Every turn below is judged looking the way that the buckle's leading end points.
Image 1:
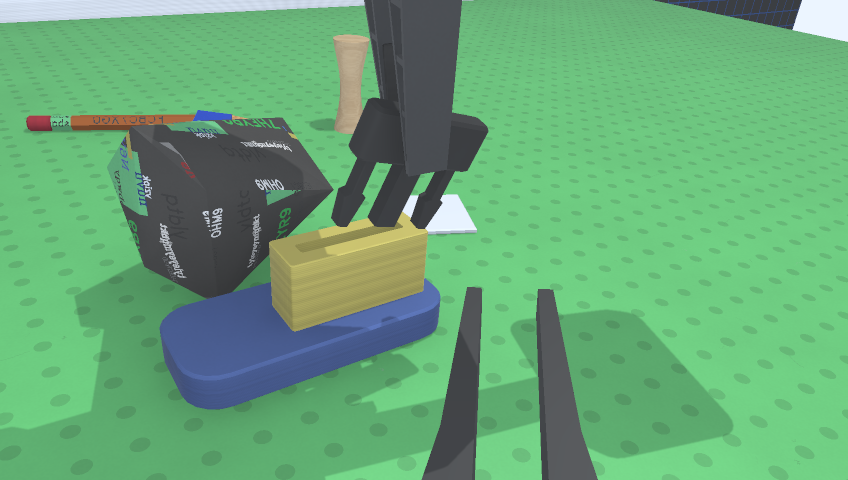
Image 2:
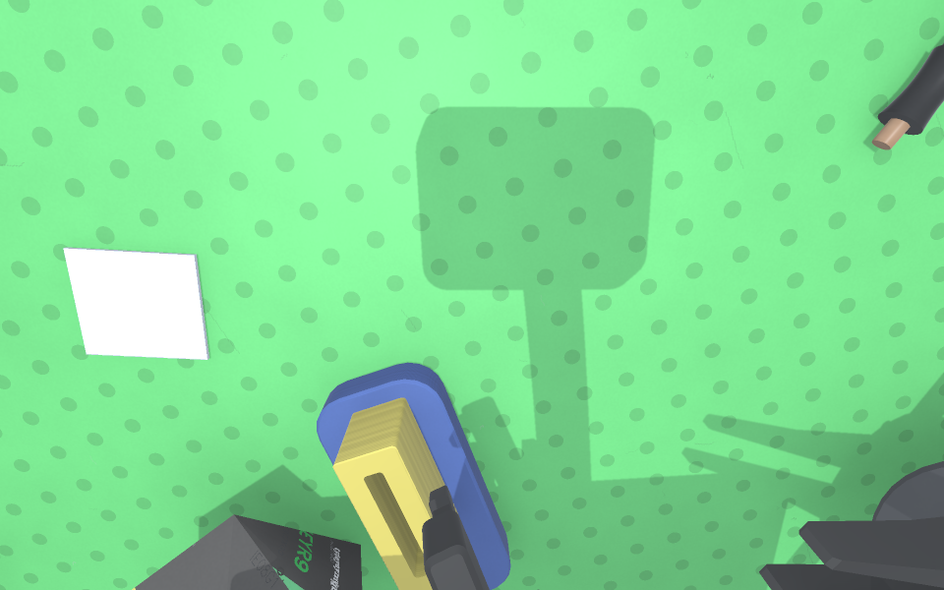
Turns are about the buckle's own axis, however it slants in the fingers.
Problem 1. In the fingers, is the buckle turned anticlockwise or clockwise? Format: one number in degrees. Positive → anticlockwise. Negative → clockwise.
19
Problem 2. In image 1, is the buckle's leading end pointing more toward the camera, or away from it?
Away
